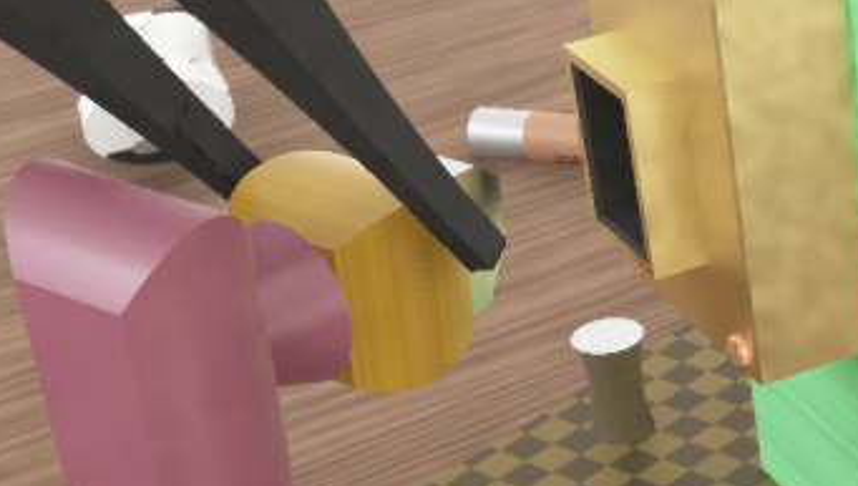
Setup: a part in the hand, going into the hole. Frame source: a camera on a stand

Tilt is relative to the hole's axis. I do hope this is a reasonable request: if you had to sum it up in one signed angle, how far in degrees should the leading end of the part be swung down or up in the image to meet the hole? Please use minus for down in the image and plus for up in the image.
-8°

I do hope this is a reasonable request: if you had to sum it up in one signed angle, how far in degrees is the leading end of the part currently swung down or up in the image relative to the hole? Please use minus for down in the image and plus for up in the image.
+8°

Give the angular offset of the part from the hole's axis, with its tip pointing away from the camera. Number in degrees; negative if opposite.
28

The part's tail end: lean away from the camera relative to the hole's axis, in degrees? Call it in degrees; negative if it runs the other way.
-28

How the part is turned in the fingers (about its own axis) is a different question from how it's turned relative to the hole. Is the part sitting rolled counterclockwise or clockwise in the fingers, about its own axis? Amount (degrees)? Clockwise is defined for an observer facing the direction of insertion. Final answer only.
Clockwise, 14°

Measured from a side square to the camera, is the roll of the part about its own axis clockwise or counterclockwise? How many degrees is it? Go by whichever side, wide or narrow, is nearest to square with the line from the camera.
Clockwise, 32°
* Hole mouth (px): (608, 162)
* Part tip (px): (484, 203)
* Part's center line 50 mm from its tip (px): (272, 311)
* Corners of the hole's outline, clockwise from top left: (572, 67), (621, 104), (645, 257), (597, 215)
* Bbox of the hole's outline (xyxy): [572, 67, 645, 257]
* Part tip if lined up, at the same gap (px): (479, 200)
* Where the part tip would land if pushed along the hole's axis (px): (614, 165)
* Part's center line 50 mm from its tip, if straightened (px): (201, 285)
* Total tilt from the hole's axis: 29°
